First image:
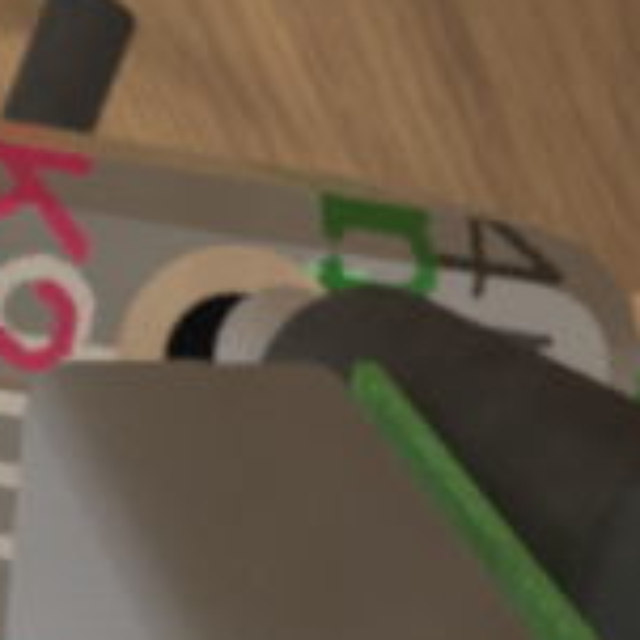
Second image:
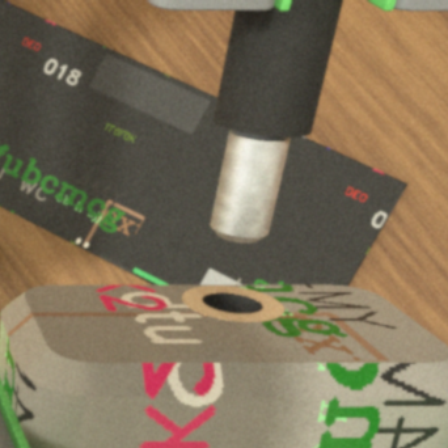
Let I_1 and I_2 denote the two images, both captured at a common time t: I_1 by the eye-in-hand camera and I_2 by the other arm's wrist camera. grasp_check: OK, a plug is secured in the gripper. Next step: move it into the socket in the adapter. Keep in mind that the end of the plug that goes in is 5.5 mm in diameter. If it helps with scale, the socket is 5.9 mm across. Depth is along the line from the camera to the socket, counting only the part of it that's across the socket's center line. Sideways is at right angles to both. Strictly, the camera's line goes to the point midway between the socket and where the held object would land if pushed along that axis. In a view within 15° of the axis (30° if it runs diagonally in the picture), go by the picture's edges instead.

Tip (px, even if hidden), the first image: (277, 348)
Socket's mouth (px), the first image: (230, 359)
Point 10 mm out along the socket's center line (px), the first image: (293, 401)
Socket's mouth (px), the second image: (232, 303)
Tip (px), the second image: (237, 236)
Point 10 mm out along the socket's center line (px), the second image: (249, 206)
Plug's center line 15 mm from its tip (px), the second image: (271, 83)
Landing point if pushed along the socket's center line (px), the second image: (226, 297)
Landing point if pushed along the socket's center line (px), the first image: (237, 324)
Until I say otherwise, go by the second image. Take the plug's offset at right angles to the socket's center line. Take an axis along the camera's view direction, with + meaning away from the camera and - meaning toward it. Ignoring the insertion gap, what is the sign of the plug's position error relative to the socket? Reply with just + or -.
+
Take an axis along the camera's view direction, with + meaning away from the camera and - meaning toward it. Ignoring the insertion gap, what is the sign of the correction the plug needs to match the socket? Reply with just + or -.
-
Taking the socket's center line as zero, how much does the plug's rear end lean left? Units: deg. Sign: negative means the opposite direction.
-2
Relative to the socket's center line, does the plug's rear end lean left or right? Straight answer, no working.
Right
